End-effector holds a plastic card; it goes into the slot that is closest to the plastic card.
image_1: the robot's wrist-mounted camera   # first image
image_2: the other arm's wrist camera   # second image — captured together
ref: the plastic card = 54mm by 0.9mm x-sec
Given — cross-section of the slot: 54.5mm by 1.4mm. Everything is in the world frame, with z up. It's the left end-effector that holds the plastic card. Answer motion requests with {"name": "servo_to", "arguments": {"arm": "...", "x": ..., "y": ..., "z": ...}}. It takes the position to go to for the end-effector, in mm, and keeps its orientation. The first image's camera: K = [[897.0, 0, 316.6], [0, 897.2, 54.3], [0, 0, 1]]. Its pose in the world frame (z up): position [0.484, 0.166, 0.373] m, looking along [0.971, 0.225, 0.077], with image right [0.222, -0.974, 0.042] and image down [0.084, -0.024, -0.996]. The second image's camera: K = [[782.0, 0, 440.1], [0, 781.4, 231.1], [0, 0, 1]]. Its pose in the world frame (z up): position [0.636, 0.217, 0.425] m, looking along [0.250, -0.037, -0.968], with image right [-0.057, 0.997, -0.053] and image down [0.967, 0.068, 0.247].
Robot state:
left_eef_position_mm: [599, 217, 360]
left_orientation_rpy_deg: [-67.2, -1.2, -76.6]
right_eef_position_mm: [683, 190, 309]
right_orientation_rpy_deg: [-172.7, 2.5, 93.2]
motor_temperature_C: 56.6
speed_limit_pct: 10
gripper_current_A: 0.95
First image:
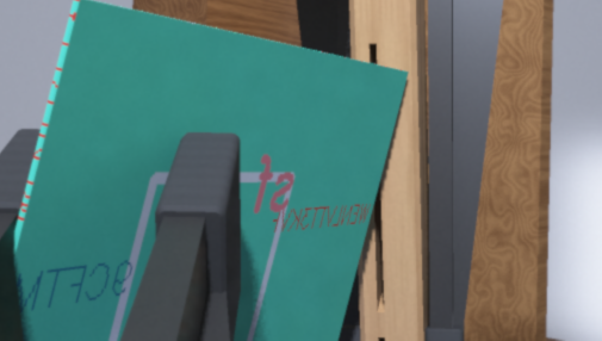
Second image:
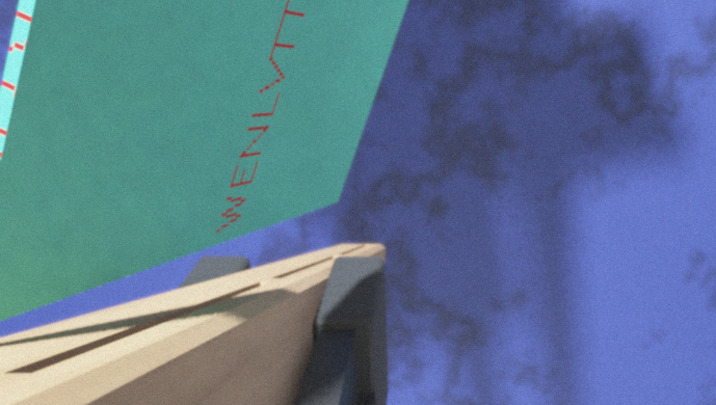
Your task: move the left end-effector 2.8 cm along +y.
{"name": "servo_to", "arguments": {"arm": "left", "x": 599, "y": 245, "z": 360}}
